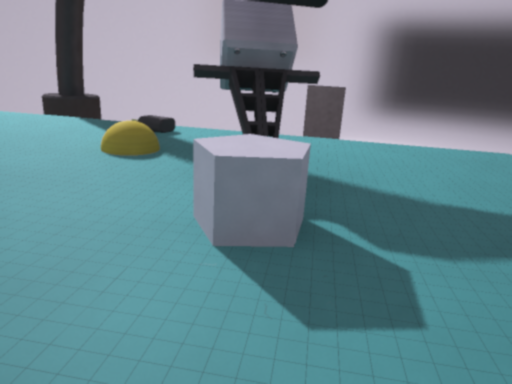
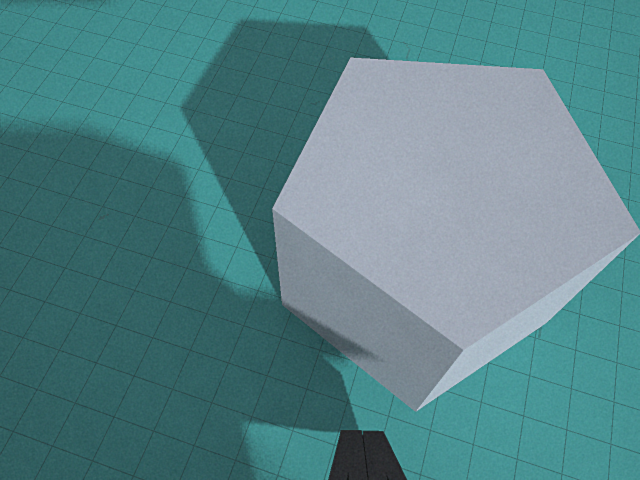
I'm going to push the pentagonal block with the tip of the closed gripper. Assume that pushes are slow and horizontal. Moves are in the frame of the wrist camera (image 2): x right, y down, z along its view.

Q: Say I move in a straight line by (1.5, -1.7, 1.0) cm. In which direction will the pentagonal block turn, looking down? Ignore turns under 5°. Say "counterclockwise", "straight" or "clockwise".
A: counterclockwise

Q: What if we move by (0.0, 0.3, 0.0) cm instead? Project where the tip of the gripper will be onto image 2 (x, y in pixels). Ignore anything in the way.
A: (361, 464)
